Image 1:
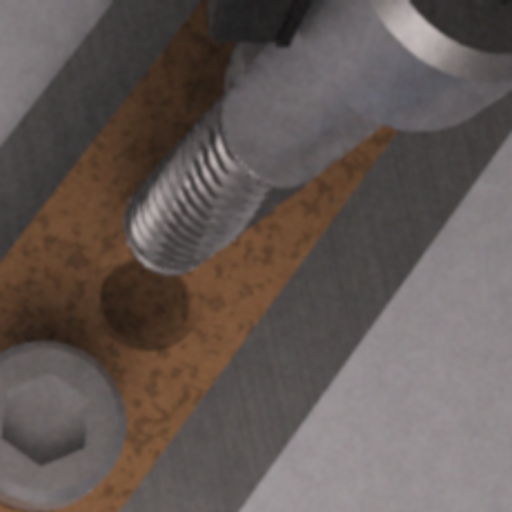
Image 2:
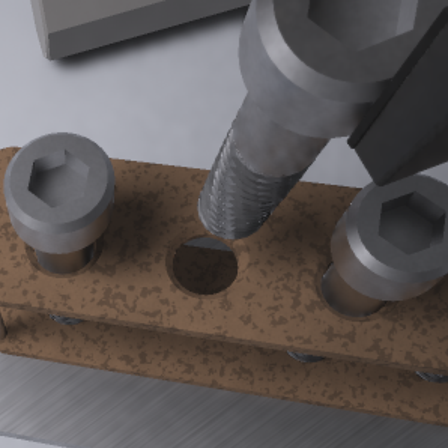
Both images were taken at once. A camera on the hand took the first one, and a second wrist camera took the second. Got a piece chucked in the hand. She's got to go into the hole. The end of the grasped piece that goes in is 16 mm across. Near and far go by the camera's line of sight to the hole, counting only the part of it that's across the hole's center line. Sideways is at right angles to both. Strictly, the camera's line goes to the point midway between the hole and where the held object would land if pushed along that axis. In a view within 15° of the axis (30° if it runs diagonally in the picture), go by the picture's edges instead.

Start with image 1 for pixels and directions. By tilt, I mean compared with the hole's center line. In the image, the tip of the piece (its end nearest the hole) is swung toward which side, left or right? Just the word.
left

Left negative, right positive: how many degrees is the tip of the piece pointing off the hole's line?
-10°

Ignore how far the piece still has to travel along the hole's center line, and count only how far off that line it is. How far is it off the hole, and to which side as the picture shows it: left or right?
2.8 mm to the left

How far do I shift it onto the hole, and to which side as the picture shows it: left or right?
2.8 mm to the right

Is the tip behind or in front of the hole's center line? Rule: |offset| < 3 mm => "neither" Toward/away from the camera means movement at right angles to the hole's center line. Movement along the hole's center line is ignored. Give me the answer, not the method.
neither

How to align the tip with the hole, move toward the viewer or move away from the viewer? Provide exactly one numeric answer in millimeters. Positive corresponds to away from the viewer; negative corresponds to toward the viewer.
-2.1
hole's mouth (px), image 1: (147, 295)
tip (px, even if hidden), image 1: (167, 228)
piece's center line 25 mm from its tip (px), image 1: (243, 158)
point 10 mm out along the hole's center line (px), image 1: (160, 274)
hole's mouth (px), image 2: (207, 260)
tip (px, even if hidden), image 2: (232, 206)
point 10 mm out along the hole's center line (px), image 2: (213, 241)
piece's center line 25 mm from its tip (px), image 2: (263, 156)
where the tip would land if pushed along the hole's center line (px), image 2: (216, 251)
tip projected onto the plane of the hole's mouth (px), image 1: (139, 278)
